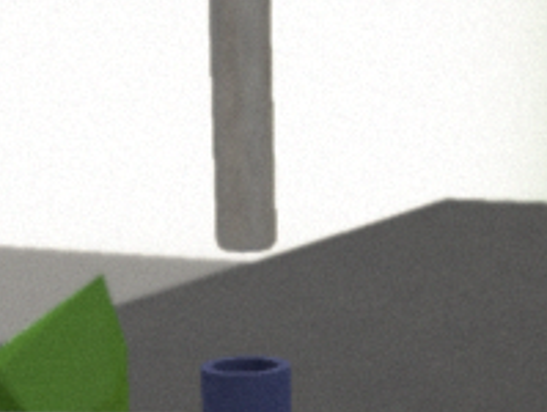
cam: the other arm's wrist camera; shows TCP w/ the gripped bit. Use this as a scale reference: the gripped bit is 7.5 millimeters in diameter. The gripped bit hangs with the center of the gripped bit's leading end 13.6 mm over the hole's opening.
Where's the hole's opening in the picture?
(245, 365)
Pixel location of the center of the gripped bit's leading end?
(246, 249)
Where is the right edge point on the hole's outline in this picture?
(278, 364)
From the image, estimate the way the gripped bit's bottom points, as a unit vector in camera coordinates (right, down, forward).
[0.03, 0.96, 0.28]
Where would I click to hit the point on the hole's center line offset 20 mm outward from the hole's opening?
(239, 199)
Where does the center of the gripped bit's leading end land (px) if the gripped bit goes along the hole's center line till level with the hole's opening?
(250, 359)
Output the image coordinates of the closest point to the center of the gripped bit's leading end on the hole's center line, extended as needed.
(241, 254)
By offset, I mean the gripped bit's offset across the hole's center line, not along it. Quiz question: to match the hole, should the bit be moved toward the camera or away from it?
Toward it
